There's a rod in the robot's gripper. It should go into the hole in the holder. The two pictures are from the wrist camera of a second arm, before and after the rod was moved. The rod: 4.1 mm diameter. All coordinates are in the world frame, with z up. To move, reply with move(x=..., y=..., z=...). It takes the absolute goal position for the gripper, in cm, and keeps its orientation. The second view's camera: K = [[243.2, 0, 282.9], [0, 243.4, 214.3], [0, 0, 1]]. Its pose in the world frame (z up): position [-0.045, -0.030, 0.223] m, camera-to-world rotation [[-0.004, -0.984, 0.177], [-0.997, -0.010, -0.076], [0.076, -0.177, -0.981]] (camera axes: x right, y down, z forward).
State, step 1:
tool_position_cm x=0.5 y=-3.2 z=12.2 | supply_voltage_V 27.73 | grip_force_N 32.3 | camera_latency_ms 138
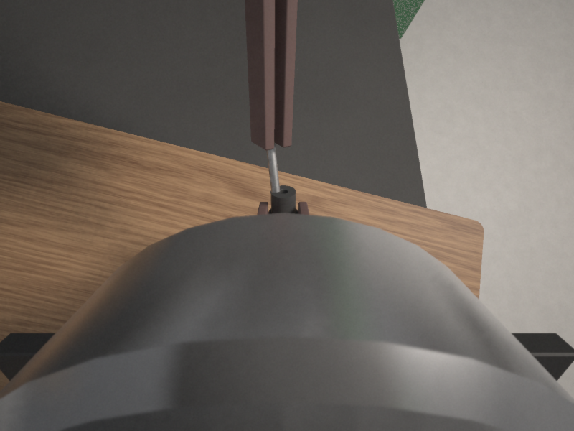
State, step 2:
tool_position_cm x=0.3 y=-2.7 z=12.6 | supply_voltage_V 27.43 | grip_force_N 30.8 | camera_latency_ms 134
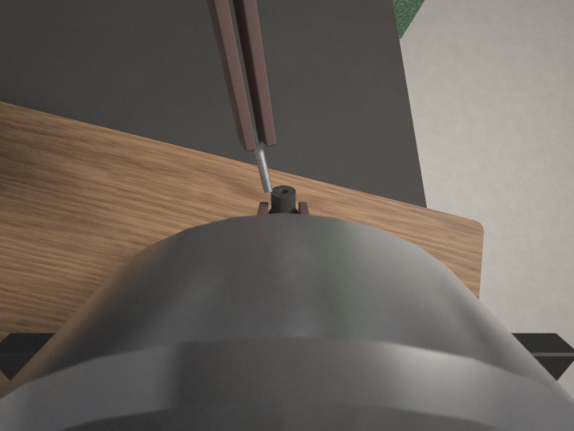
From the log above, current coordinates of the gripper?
x=0.3 y=-2.7 z=12.6

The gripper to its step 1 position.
move(x=0.5, y=-3.2, z=12.2)

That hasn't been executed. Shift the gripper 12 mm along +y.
move(x=0.3, y=-1.5, z=12.6)
